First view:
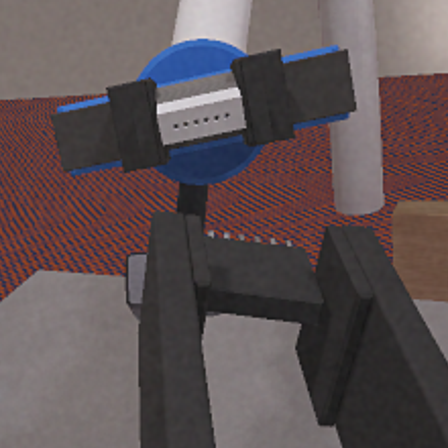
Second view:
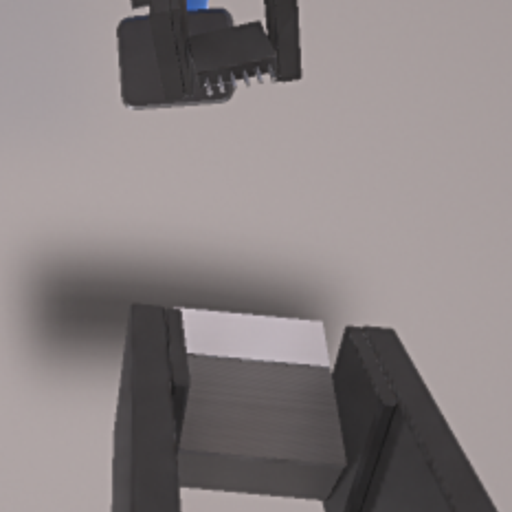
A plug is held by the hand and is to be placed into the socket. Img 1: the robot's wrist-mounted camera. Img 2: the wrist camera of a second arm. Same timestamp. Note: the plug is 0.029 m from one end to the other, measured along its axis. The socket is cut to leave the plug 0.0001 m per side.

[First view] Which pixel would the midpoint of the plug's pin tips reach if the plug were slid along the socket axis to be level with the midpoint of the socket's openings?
[217, 113]
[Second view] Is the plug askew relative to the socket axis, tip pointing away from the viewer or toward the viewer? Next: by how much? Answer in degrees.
8° toward
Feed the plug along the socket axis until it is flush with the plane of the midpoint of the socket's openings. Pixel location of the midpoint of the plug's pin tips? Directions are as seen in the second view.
[269, 341]
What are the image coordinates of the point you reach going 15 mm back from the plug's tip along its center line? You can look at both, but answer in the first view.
[253, 268]
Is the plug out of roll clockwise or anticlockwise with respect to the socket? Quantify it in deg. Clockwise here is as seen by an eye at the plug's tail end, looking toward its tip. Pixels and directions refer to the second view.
18° clockwise
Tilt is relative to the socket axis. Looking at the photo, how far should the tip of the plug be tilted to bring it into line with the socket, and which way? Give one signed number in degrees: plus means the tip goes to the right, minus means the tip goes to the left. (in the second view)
-5°
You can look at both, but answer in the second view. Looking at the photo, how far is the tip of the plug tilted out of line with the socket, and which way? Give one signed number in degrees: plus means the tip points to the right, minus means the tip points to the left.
5°
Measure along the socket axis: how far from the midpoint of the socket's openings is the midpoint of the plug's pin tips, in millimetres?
68.0 mm
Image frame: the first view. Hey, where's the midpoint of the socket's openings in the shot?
[201, 121]
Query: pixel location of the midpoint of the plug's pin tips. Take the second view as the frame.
[241, 86]
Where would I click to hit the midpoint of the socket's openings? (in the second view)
[242, 334]
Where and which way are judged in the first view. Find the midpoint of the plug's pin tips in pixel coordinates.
[248, 237]
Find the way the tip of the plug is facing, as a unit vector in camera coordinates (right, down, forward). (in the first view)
[0.14, -0.34, 0.93]
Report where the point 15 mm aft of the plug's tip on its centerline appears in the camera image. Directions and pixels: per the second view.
[232, 58]
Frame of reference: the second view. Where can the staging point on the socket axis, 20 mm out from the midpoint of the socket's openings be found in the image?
[234, 241]
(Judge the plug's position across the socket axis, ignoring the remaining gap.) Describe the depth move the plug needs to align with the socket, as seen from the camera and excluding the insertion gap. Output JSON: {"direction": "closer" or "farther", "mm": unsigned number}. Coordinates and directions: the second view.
{"direction": "closer", "mm": 2.2}
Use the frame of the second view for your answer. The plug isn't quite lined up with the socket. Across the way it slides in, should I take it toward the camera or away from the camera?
toward
